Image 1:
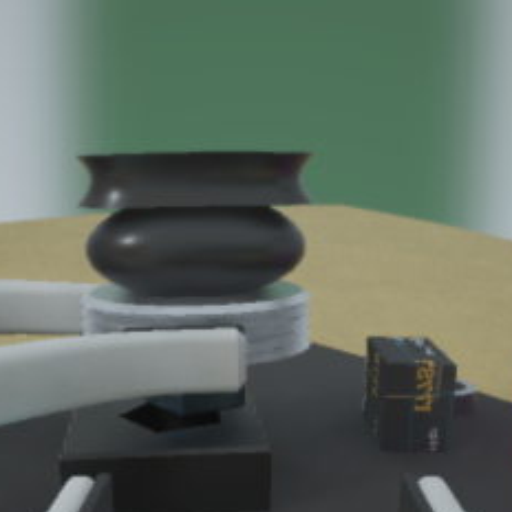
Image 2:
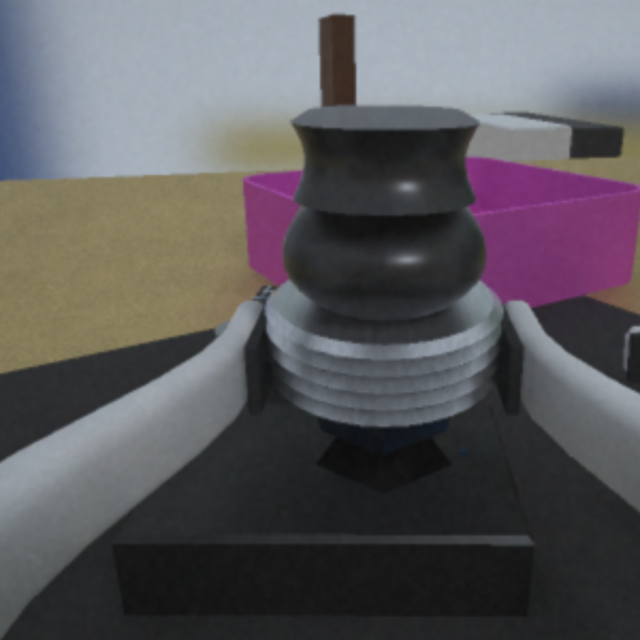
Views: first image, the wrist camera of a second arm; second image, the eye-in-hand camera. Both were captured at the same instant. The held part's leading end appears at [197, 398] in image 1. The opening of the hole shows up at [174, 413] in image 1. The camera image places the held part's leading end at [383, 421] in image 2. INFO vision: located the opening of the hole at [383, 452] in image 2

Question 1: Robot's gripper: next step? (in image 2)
Shift the held part 6.2 mm toward the viewer. Then slide it straight in.
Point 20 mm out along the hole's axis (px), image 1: [172, 339]
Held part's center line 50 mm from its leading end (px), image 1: [195, 207]
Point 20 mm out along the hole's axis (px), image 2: [383, 366]
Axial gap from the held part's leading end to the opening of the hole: 3.9 mm
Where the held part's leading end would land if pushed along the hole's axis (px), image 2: [383, 436]
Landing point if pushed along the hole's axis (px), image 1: [197, 412]

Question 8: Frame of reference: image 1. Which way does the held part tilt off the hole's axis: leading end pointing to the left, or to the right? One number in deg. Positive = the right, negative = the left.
0
